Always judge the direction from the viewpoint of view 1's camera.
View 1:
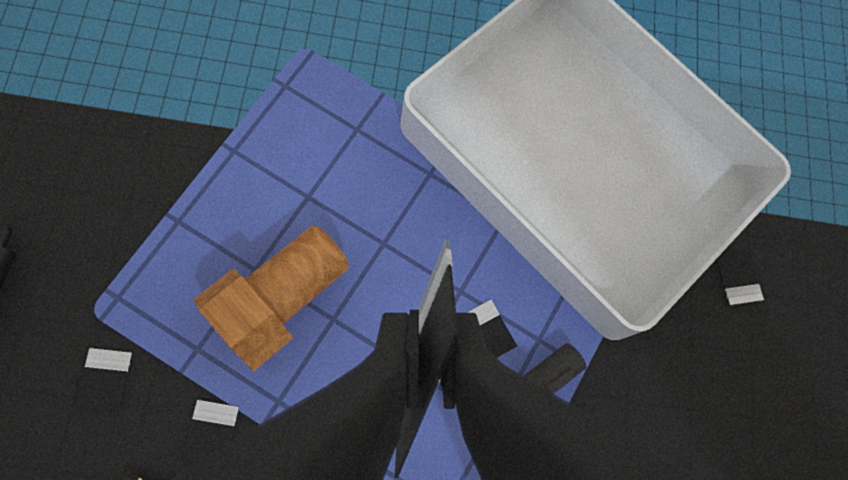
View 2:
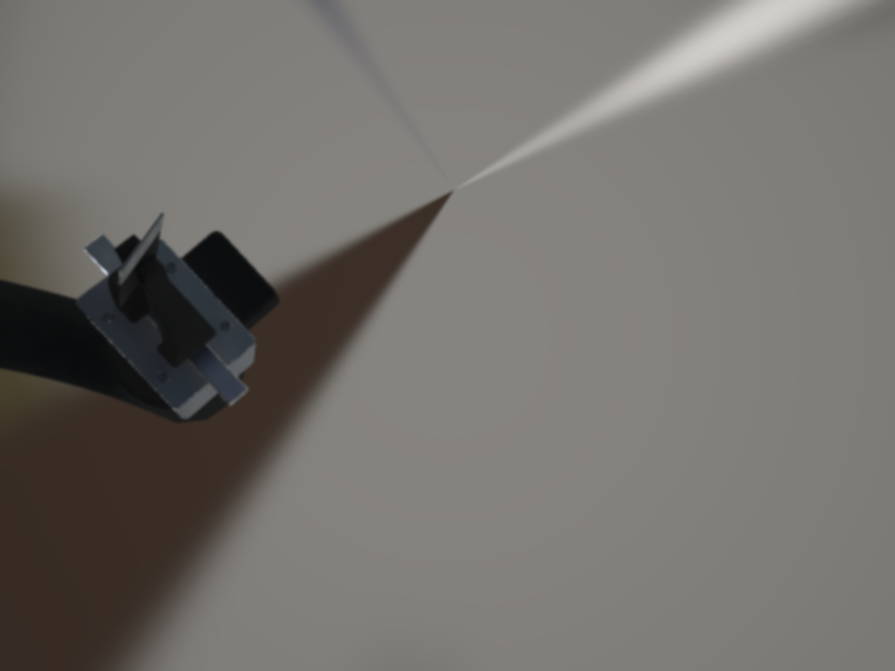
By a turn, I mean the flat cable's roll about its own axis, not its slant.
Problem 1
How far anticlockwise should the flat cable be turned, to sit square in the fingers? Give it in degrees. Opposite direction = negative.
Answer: 19
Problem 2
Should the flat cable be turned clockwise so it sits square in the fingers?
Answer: No
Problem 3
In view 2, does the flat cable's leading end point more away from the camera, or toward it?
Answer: Toward
